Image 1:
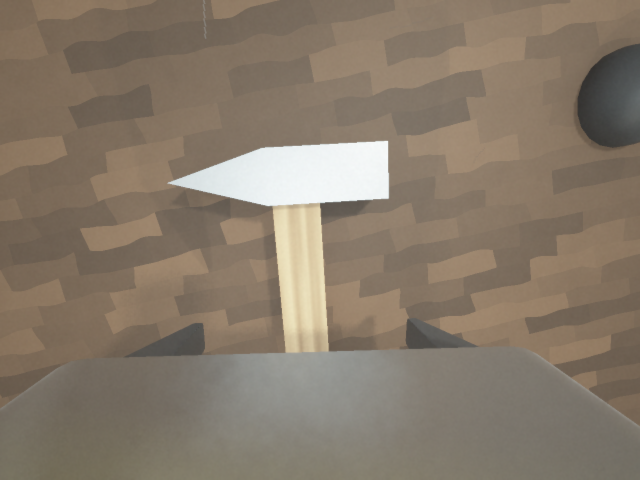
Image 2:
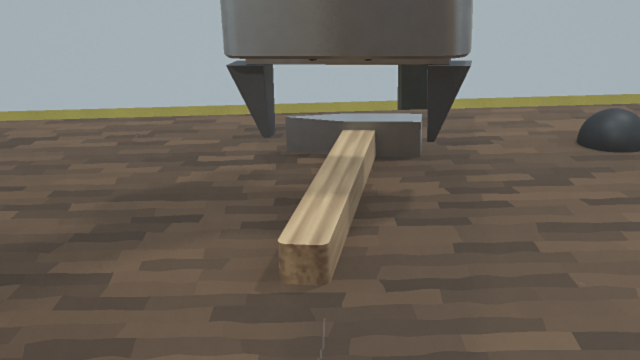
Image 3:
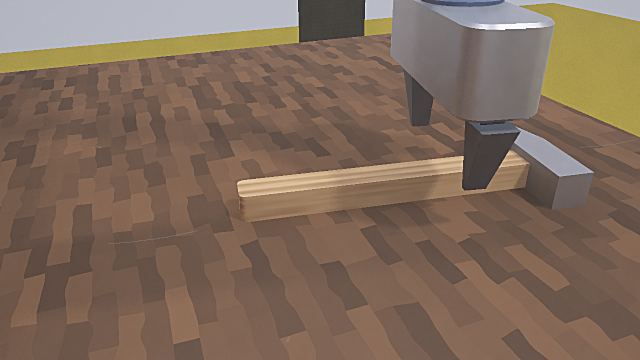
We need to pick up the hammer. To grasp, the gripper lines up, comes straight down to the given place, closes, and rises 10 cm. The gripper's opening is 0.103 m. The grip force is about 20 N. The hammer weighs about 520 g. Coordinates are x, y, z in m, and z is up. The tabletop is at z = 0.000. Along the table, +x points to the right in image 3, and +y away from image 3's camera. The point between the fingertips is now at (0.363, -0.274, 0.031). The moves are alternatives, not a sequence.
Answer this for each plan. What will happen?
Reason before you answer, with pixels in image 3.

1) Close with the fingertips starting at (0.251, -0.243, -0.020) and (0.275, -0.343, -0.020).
Open fingertips: (294, 193) and (324, 269)
Their height above the table: -0.020 m
Way in: a finger hits the table at (332, 243).
Answer: A finger hits the table on the way in.

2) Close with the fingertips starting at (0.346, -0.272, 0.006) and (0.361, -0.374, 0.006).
Open fingertips: (416, 182) and (472, 266)
Their height above the table: 0.006 m
Way in: a finger hits the hammer at (425, 165).
Answer: A finger hits the hammer on the way in.
